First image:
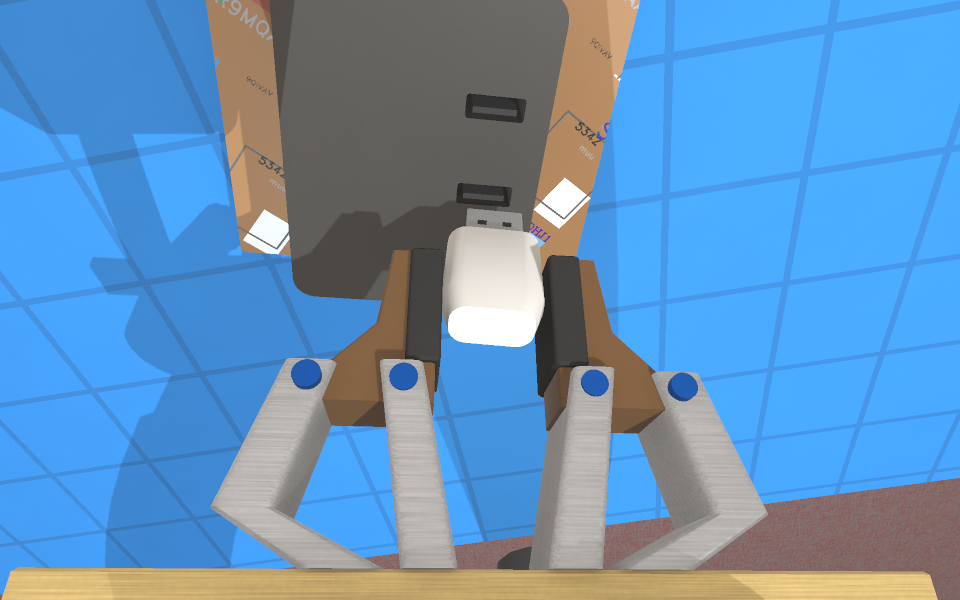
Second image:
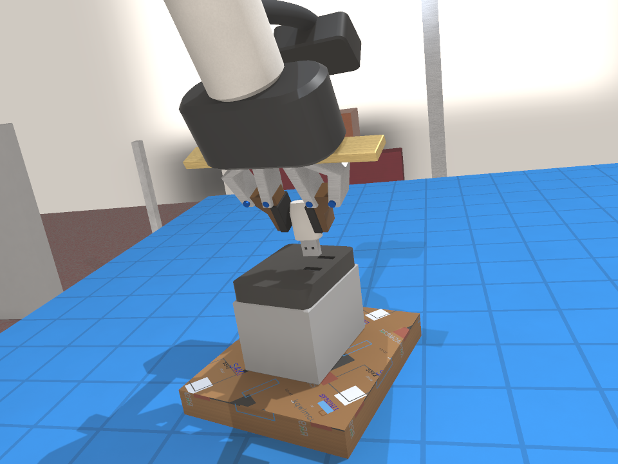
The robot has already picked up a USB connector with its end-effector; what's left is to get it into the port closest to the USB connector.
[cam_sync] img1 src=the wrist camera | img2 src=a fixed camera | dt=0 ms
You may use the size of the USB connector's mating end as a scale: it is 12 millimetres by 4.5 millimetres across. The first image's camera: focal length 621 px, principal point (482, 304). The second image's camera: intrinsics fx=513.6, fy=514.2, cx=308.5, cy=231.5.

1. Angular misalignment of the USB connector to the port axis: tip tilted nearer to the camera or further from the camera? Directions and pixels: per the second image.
nearer
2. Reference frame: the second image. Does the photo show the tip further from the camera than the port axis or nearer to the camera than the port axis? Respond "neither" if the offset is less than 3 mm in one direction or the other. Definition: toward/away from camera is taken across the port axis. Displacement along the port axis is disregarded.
neither
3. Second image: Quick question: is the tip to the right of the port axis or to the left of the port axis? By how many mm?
right, 1.3 mm
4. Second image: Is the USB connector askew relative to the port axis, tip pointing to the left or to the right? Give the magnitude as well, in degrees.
right, 4°
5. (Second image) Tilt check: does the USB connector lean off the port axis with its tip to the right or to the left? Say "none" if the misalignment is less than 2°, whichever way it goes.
right
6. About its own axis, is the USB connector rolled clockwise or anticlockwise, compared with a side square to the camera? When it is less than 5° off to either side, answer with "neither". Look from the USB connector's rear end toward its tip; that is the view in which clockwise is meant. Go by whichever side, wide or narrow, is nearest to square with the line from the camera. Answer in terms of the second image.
clockwise
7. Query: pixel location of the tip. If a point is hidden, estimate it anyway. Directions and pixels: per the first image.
(493, 219)
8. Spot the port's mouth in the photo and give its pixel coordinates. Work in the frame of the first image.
(484, 195)
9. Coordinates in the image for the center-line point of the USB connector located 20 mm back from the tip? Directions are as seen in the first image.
(492, 270)
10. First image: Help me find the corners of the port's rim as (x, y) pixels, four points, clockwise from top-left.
(457, 182), (512, 187), (509, 207), (455, 203)
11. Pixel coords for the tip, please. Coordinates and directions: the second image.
(312, 255)
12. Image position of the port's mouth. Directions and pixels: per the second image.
(312, 268)
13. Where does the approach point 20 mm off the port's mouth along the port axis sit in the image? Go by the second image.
(308, 240)
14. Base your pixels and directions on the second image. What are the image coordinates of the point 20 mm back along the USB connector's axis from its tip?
(306, 226)
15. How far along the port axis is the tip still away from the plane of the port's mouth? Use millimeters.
10.2 mm
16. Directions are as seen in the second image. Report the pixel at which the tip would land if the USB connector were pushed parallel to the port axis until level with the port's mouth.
(314, 269)
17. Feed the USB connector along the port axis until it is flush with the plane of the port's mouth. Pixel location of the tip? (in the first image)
(491, 197)
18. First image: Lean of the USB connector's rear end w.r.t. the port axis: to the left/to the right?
left
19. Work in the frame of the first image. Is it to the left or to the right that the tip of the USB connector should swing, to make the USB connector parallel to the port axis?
left
